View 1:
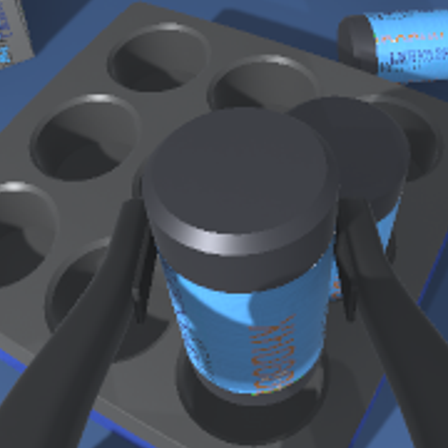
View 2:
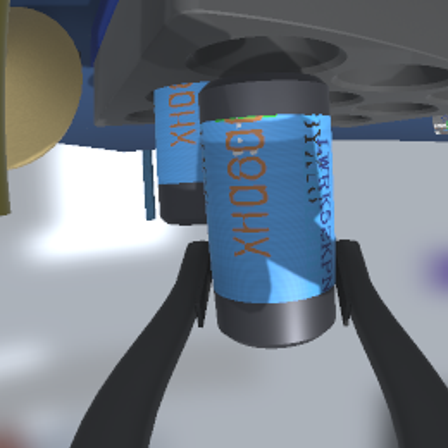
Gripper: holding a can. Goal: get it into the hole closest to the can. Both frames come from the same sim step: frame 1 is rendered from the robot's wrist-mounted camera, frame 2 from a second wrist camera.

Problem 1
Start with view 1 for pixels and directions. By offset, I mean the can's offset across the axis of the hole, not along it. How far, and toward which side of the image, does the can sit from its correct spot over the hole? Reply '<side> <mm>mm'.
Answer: right 1mm
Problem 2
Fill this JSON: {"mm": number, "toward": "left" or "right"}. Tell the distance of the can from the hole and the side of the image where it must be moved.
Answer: {"mm": 1, "toward": "left"}
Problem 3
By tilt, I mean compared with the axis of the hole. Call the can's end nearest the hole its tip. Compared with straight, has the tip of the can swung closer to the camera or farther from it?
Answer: closer
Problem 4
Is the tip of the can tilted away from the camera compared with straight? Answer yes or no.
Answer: no
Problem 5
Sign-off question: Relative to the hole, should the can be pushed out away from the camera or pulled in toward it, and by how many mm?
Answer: In toward the camera, 4 mm
